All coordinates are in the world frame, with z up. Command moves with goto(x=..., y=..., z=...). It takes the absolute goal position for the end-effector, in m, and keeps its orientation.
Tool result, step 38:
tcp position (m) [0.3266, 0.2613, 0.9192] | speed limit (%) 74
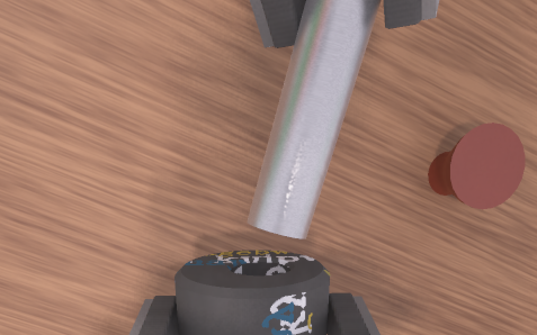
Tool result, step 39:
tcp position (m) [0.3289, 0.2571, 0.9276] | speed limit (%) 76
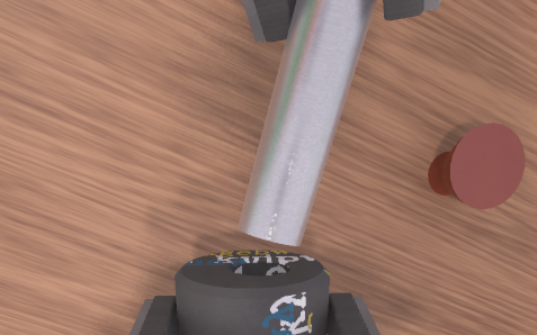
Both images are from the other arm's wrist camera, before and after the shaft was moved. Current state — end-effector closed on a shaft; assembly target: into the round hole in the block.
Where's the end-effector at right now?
[0.3289, 0.2571, 0.9276]
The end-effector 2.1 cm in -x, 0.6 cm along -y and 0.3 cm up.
goto(x=0.3079, y=0.2511, z=0.9306)
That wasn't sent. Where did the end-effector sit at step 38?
[0.3266, 0.2613, 0.9192]
